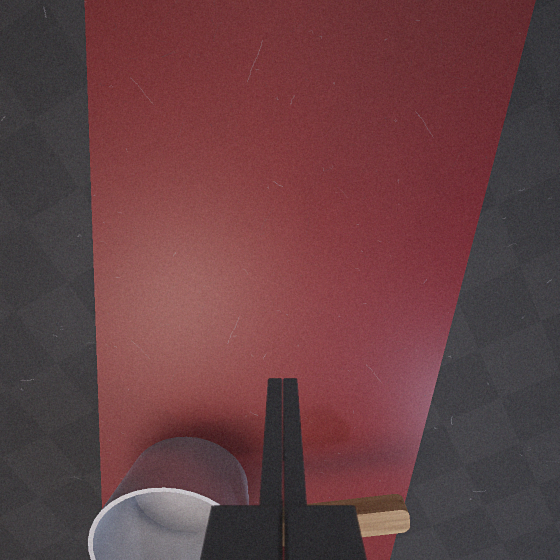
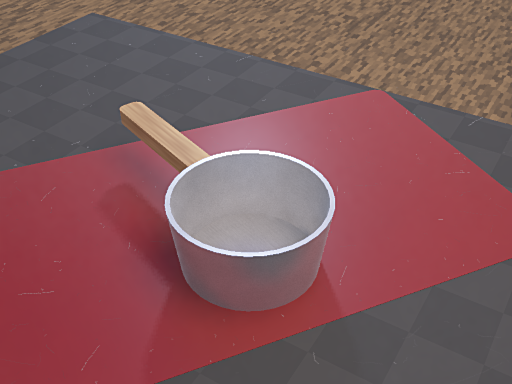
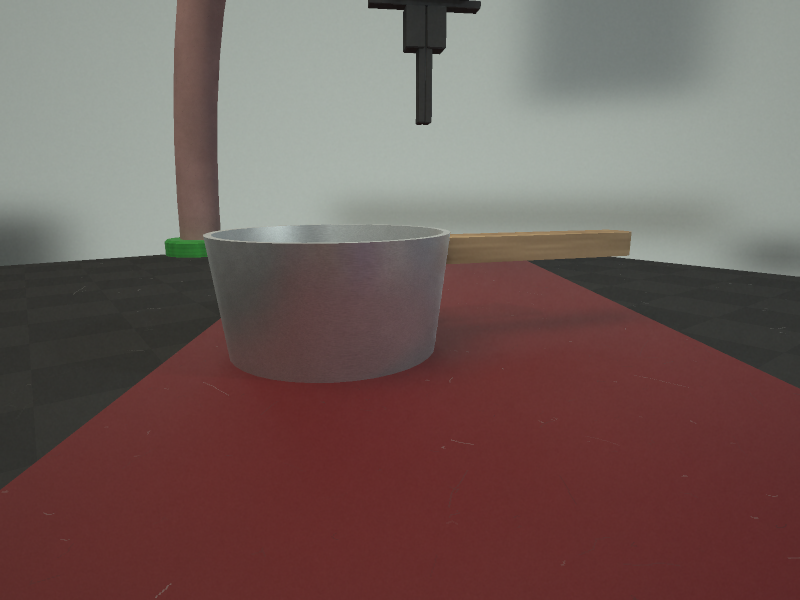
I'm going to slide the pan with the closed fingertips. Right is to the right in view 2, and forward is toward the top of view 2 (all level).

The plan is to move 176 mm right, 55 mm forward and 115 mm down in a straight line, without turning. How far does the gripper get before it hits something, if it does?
About 176 mm
